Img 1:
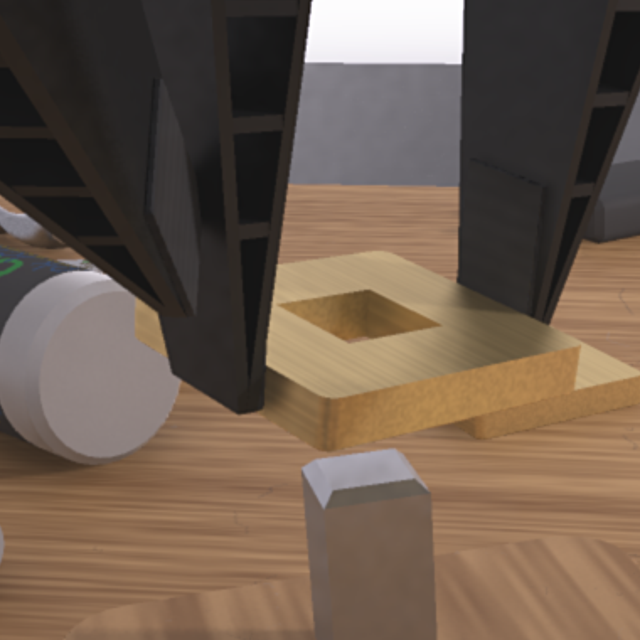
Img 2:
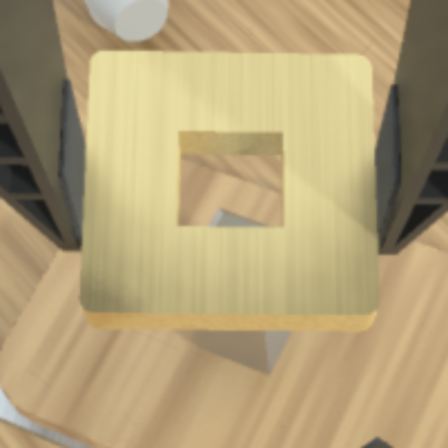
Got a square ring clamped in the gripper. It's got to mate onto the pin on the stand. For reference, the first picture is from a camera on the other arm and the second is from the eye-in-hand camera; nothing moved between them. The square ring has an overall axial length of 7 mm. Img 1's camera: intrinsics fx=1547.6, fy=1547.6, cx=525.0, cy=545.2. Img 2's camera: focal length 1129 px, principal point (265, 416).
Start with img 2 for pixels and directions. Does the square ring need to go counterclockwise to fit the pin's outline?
No
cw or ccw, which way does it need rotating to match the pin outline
cw
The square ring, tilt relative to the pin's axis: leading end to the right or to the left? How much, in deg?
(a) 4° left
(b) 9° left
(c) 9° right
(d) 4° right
a
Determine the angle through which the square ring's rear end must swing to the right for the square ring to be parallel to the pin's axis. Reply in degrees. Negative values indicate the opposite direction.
-4
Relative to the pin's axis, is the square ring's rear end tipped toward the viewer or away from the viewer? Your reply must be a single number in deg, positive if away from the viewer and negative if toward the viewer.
-7
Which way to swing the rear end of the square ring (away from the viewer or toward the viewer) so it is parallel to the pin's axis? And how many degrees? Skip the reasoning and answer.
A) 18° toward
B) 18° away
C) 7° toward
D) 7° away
D
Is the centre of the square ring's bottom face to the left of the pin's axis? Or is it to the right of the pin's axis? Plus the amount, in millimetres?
0.2 mm left
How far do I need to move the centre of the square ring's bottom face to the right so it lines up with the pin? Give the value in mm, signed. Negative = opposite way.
0.2
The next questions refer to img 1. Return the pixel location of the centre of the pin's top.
(364, 468)
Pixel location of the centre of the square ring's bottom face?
(355, 364)
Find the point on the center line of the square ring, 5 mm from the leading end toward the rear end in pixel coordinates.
(358, 329)
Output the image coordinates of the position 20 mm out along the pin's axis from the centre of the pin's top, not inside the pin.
(355, 330)
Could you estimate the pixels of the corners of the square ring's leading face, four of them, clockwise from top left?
(128, 335), (380, 294), (580, 392), (323, 455)
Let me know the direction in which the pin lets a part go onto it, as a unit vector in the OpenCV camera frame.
[0.01, 0.90, 0.44]
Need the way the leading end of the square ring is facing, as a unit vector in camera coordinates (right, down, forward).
[-0.12, 0.88, 0.45]
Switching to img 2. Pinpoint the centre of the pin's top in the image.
(239, 251)
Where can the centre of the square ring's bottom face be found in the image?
(230, 200)
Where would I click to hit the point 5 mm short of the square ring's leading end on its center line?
(230, 184)
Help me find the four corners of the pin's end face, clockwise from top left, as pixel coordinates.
(222, 213), (284, 235), (255, 290), (193, 267)
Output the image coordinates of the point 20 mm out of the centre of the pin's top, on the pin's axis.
(229, 183)
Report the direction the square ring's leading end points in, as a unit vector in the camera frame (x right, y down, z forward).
[-0.03, 0.27, 0.96]
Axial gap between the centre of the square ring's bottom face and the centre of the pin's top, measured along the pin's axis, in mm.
15.3 mm
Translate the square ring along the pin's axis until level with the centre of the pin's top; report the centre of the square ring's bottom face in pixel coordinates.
(238, 250)
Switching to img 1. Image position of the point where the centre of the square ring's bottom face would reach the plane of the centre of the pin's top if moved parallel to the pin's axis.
(362, 468)
